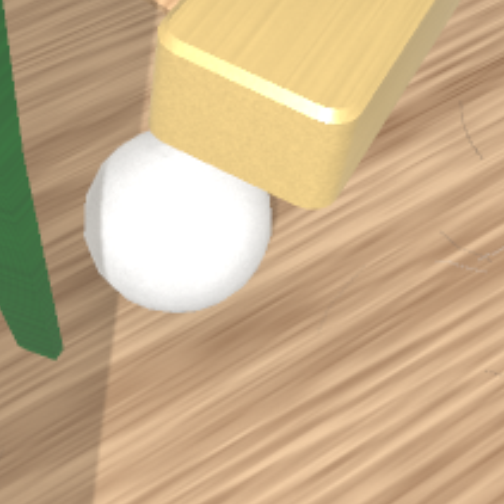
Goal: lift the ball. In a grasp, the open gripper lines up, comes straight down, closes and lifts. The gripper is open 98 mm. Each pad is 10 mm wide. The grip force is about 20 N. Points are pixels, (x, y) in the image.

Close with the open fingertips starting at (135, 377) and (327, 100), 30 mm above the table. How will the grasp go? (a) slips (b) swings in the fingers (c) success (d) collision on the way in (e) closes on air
a
